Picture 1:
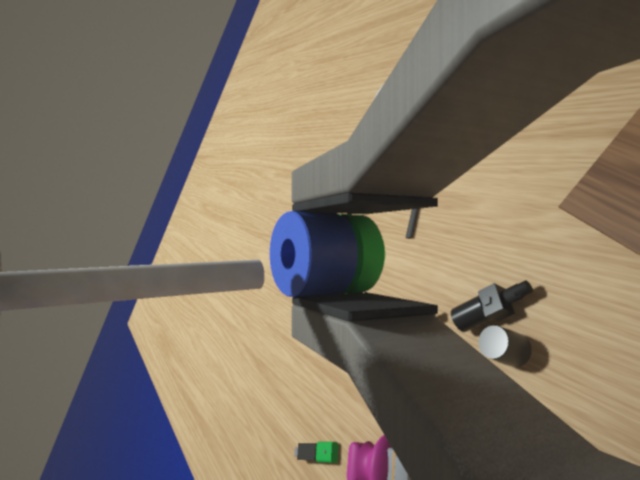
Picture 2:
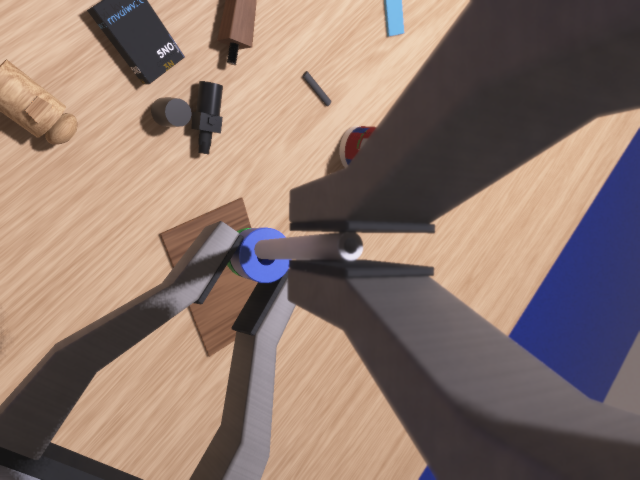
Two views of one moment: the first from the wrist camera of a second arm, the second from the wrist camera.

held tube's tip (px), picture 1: [258, 274]
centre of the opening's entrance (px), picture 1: [287, 254]
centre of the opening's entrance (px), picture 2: [266, 255]
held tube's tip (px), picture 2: [263, 249]
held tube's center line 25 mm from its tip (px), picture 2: [289, 248]
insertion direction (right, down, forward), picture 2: [-0.45, -0.02, 0.89]
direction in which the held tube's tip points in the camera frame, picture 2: [-0.45, 0.02, 0.89]
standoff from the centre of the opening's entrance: 7.8 mm
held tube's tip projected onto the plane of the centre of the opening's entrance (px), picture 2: [256, 248]
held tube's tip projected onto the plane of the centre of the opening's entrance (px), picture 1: [287, 273]

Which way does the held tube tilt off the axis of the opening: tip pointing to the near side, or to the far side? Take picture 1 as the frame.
near side

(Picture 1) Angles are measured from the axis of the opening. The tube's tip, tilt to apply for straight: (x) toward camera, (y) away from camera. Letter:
y

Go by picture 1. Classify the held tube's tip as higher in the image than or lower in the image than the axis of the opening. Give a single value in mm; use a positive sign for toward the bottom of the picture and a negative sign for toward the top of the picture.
4.7

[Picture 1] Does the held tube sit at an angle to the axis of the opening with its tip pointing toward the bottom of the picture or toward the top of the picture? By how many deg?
2 deg up

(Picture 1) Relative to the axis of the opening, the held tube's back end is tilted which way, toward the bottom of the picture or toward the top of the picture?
down
